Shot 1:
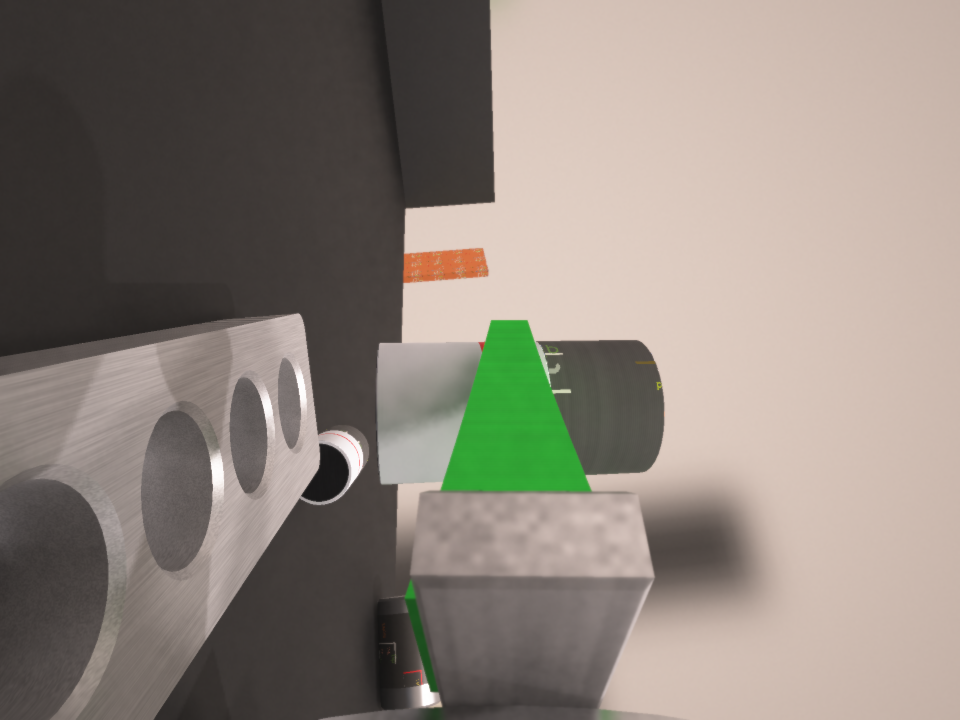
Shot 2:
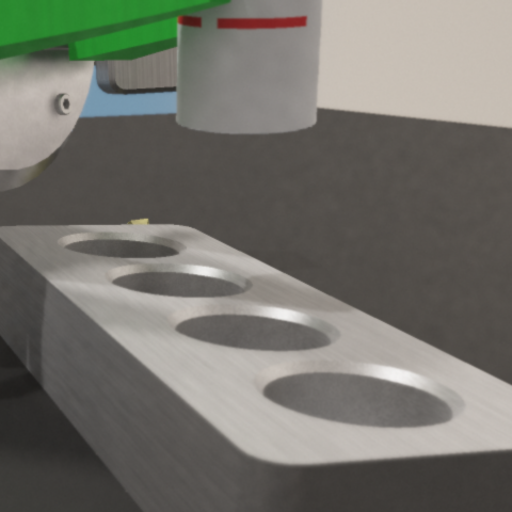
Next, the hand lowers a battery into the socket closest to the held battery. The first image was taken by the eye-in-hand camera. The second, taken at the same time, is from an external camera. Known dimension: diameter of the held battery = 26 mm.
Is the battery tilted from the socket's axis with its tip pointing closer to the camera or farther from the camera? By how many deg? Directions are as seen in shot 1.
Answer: 4.5° closer
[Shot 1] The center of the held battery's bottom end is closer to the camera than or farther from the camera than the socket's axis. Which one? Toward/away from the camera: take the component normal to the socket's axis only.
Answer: Farther
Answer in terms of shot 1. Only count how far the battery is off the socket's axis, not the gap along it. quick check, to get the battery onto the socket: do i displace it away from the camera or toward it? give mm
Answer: toward the camera, 5.5 mm
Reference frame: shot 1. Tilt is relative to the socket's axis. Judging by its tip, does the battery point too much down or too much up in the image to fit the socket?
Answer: up
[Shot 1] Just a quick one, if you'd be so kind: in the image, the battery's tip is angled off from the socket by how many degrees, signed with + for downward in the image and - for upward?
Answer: -3.5°
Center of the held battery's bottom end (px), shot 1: [379, 413]
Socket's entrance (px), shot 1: [188, 487]
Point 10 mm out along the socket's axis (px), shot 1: [248, 481]
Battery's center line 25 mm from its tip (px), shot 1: [511, 409]
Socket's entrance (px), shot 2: [178, 279]
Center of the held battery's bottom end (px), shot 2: [245, 122]
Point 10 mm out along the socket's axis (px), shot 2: [181, 230]
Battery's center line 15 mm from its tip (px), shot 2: [248, 41]
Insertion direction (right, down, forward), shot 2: [-0.04, 0.97, 0.25]
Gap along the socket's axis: 32.1 mm
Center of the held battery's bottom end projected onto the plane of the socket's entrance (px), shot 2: [231, 287]
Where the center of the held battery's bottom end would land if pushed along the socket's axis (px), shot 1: [201, 429]
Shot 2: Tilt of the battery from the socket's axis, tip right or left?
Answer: Right
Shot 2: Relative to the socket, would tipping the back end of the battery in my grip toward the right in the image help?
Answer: Yes
